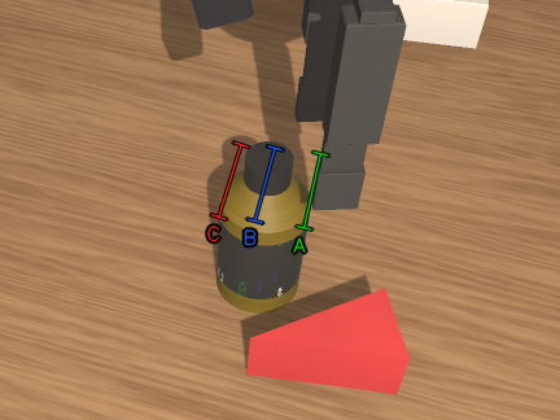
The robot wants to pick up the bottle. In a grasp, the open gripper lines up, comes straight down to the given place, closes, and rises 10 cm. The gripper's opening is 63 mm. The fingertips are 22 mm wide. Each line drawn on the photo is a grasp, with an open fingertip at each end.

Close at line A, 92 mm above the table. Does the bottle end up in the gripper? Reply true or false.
false
